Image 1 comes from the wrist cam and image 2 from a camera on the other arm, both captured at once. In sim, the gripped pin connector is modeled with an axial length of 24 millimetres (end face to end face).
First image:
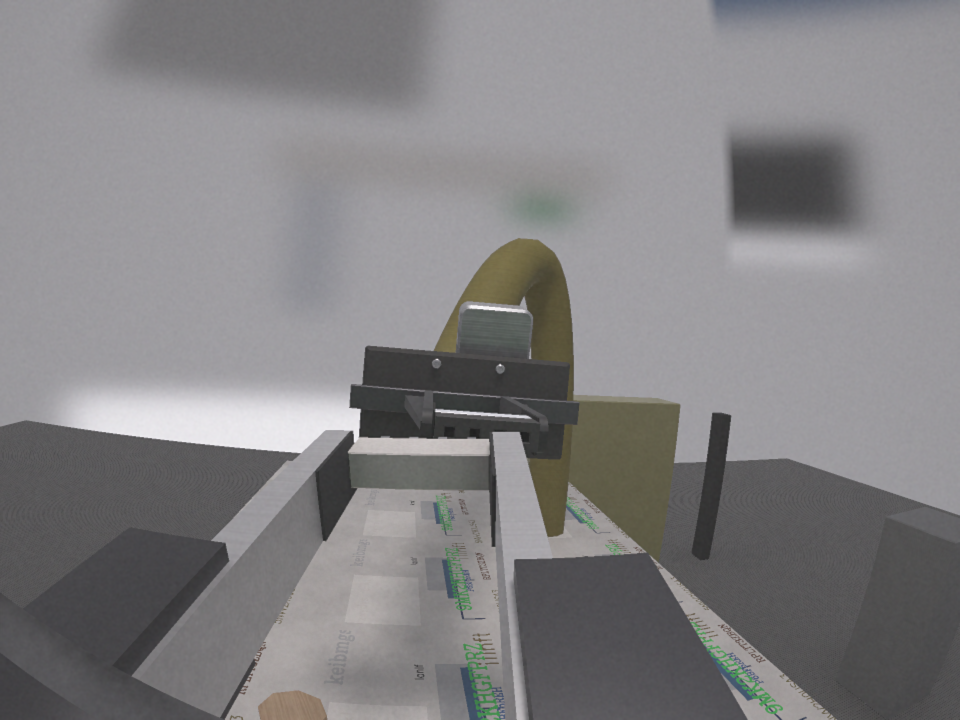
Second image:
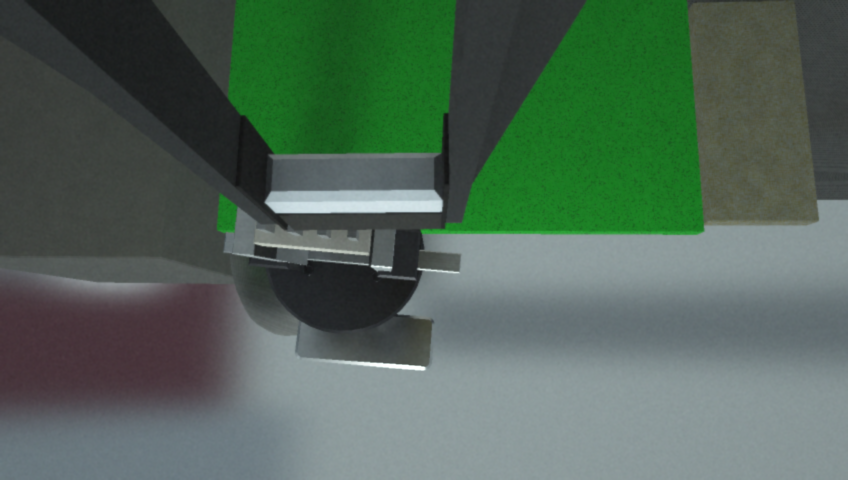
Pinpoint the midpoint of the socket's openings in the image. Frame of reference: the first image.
(487, 434)
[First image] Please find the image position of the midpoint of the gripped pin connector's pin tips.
(428, 441)
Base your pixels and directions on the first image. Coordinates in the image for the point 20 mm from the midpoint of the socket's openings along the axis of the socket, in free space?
(494, 445)
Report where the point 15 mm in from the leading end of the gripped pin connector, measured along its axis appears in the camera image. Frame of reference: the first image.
(422, 459)
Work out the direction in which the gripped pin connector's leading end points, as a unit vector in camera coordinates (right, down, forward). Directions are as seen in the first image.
[0.00, -0.14, 0.99]
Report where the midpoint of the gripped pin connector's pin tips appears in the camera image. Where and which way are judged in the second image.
(306, 229)
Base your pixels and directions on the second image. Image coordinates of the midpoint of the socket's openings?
(367, 209)
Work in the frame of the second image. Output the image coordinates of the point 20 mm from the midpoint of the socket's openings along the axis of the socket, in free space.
(376, 230)
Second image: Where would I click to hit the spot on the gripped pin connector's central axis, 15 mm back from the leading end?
(314, 233)
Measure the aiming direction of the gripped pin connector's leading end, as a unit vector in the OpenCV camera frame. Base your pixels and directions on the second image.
[0.07, -0.07, -1.00]
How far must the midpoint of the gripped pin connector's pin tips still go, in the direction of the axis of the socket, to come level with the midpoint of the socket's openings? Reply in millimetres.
19.0 mm
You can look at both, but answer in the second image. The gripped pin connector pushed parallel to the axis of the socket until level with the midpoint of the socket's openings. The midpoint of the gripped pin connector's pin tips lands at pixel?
(288, 209)
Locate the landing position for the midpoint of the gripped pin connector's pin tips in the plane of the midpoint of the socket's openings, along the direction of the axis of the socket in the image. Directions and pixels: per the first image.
(429, 431)
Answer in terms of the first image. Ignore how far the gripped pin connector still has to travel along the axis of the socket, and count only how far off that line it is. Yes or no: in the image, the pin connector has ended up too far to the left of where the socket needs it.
Yes
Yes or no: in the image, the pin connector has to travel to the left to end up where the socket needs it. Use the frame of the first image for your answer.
No
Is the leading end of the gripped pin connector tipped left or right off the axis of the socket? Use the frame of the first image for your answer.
Right
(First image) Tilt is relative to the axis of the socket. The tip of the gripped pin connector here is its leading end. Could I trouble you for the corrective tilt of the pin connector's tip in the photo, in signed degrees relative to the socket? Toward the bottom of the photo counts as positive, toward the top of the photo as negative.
+8°
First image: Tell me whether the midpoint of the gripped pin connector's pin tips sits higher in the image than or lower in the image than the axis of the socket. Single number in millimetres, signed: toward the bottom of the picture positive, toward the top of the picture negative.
-1.3
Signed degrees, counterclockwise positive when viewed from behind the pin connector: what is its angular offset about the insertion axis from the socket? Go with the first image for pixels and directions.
+5
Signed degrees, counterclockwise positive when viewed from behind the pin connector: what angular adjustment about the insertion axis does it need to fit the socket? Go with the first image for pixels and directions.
-5
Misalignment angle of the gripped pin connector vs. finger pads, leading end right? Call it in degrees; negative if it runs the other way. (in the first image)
0
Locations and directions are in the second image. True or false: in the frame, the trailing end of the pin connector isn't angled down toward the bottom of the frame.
True
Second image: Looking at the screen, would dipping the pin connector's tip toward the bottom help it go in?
No
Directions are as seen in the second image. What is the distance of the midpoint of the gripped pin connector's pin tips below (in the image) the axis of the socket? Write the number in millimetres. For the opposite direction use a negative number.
-0.1
